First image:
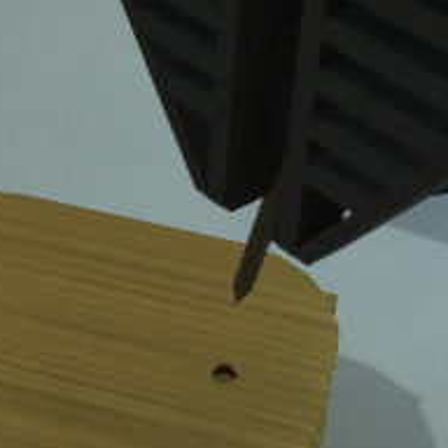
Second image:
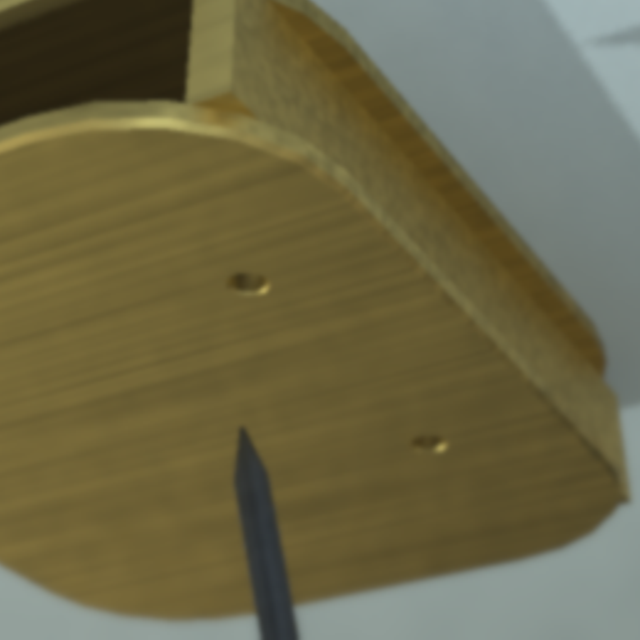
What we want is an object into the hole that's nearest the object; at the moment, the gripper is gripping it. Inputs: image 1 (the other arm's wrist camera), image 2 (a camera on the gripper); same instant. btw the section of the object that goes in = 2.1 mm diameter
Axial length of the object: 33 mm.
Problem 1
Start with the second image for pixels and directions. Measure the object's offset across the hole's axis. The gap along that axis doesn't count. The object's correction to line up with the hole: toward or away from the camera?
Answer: Away
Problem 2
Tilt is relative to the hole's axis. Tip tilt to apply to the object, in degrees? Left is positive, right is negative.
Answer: -12°
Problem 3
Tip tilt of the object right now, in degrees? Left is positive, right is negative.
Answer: +12°
